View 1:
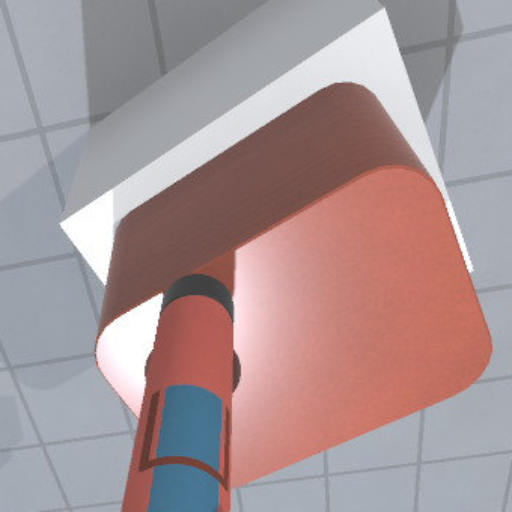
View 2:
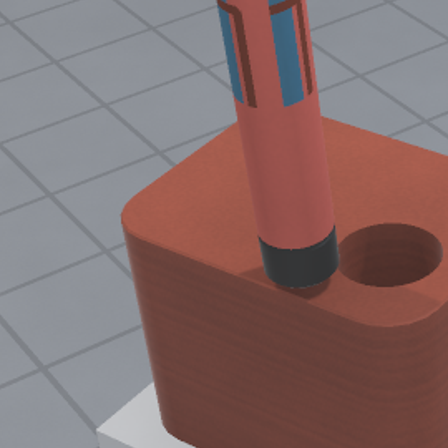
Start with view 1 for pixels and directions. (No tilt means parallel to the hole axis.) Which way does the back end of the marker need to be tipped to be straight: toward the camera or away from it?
The back end needs to be tipped away from the camera.
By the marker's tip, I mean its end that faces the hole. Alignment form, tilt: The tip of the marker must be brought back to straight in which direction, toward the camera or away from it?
The tip must be brought back 3° toward the camera.
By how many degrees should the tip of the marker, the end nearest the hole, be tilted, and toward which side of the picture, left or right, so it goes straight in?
3° to the left
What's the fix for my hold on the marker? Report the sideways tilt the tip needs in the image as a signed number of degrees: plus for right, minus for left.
-3°
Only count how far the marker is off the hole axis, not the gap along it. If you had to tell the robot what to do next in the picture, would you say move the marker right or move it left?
I'd say move it left.
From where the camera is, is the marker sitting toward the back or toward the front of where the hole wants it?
front
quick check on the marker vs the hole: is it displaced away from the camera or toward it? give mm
toward the camera, 15.0 mm
